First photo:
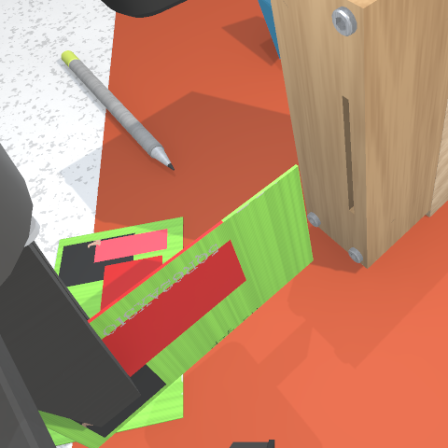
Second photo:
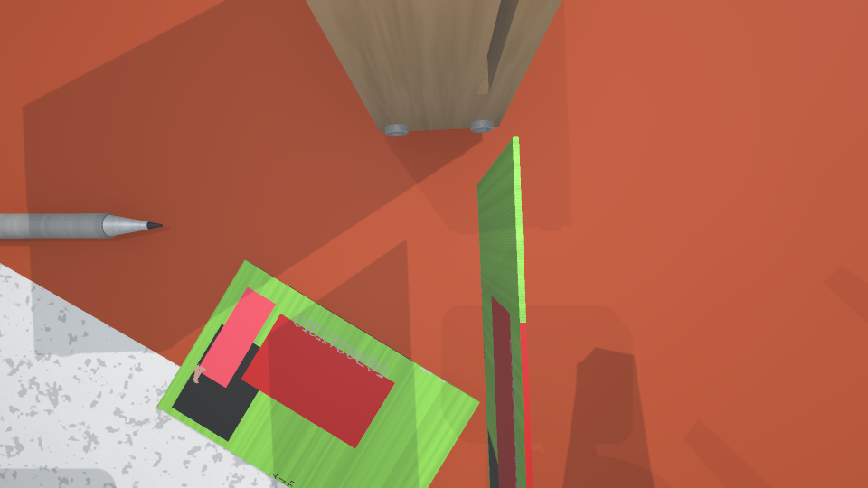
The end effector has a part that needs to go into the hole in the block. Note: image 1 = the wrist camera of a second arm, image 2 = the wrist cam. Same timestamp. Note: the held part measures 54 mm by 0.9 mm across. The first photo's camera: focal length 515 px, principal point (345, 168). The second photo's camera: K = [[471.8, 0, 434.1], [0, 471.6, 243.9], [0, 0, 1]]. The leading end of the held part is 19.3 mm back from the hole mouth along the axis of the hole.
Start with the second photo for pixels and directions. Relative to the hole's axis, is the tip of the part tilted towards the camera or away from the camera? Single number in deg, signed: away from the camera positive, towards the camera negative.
0
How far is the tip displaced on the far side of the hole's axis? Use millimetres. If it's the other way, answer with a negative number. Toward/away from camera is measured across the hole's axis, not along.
+11.2
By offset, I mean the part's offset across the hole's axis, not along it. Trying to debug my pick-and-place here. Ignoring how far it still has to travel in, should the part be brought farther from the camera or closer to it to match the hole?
Closer
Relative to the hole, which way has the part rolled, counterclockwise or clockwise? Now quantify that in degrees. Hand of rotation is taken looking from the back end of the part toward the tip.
Clockwise, 1°
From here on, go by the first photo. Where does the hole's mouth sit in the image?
(348, 162)
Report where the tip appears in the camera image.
(306, 218)
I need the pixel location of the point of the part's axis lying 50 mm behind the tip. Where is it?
(172, 327)
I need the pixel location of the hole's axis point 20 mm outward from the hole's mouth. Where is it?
(302, 199)
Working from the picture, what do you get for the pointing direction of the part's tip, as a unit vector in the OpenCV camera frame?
[0.71, -0.56, 0.42]
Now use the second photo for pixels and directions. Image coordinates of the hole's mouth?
(497, 43)
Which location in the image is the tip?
(491, 167)
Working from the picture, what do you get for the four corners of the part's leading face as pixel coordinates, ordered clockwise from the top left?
(510, 138), (517, 138), (481, 183), (477, 183)
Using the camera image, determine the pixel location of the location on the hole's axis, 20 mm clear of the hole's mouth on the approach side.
(502, 160)
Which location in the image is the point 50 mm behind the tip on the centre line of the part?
(502, 422)
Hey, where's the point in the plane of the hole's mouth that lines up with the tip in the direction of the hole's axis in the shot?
(487, 67)
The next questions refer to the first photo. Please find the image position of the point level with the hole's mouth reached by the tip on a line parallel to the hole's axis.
(348, 183)
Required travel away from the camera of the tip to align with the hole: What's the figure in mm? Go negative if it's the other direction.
-10.1
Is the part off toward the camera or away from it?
away
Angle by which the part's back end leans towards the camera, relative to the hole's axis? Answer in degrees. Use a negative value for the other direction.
0
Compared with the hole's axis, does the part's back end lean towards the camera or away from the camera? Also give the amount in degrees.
0°
